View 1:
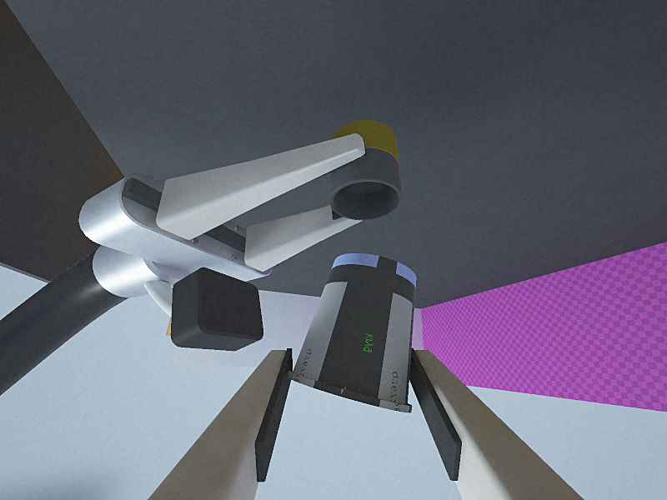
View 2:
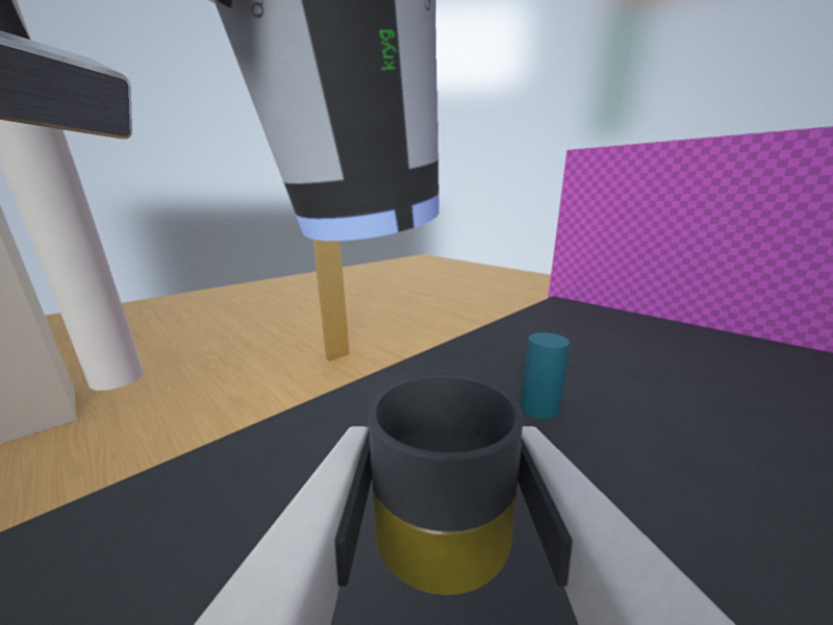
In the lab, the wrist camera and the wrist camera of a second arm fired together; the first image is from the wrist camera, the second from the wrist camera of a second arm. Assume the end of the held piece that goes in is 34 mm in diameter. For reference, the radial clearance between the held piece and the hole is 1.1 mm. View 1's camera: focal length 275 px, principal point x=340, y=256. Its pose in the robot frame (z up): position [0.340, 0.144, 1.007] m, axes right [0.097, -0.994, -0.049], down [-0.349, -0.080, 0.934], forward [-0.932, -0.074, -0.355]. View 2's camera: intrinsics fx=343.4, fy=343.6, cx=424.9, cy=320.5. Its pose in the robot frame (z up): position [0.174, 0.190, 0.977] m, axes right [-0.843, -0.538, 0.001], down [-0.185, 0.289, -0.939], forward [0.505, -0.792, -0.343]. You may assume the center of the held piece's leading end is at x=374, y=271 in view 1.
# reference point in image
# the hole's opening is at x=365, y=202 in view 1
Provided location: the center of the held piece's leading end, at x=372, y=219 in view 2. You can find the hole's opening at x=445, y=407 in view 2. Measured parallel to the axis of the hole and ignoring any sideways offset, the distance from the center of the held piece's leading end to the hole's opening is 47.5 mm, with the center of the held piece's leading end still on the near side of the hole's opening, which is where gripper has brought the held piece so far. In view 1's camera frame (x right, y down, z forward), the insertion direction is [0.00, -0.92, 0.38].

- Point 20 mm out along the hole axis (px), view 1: x=366, y=235
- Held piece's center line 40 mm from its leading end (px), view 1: x=351, y=373
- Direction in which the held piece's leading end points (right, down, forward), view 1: [0.25, -0.89, 0.37]
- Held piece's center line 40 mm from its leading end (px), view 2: x=332, y=10
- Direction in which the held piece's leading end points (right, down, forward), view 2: [0.12, 0.86, 0.49]
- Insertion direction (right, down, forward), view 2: [0.00, 0.96, 0.29]
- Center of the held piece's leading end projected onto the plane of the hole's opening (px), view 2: x=379, y=390
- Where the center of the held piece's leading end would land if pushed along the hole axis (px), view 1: x=369, y=178
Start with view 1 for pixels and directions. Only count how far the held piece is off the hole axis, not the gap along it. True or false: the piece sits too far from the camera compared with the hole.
False
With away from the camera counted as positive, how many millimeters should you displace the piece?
20.7 mm
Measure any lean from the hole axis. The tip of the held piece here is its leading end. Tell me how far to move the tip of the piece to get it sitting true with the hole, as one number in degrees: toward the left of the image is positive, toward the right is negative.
14°
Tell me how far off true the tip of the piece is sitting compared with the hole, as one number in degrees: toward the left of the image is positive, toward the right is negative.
-14°
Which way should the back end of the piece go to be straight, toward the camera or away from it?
Away from the camera, by 2°.
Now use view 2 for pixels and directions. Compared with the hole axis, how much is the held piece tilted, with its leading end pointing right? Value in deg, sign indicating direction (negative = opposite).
7
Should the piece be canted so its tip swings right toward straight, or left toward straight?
Left
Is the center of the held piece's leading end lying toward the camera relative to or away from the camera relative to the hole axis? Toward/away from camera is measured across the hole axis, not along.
Away
